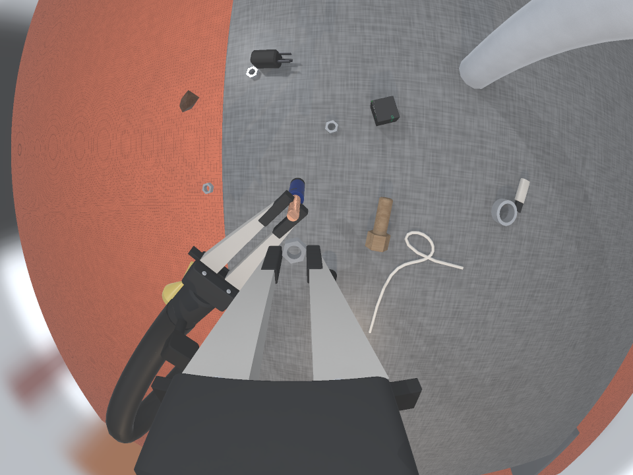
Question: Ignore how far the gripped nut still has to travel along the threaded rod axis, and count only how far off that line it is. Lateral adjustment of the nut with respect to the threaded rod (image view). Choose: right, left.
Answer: Left
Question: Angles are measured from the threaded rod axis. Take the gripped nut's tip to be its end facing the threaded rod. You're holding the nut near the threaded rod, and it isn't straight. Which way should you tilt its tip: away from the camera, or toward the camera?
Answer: toward
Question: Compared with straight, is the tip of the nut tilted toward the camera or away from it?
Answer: The tip is tilted 9° away from the camera.
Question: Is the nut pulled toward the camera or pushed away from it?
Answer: pushed
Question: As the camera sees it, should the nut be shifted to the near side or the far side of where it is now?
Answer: the near side
